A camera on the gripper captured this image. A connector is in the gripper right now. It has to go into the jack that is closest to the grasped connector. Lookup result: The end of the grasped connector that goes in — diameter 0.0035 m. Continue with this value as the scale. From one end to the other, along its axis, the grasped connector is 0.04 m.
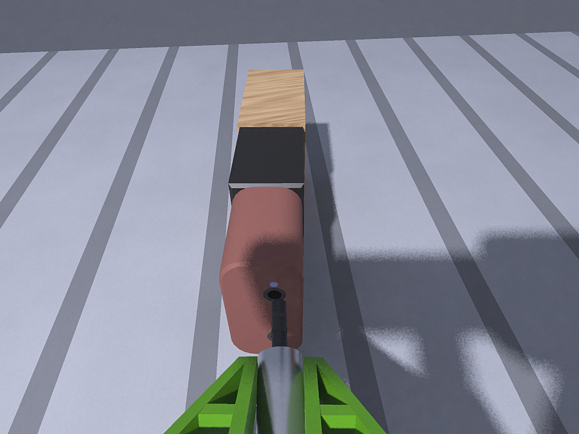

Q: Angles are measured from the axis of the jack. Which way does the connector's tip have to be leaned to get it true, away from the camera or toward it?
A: Away
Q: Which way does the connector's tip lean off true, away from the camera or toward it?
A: Toward
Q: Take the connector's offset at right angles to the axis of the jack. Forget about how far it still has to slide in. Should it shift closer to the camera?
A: No
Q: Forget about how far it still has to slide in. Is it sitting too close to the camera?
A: Yes
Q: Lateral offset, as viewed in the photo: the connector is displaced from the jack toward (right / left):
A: Right
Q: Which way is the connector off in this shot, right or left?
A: It's off to the right.
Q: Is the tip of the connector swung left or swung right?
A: It's swung left.
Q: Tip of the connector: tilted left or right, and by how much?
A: Left by 3°
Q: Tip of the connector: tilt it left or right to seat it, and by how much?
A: Right by 3°
